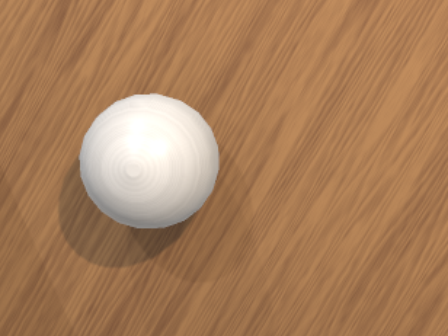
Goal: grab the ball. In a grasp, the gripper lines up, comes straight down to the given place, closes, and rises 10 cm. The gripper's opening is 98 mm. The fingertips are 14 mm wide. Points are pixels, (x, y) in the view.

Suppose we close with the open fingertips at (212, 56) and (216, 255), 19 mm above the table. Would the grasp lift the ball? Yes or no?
No
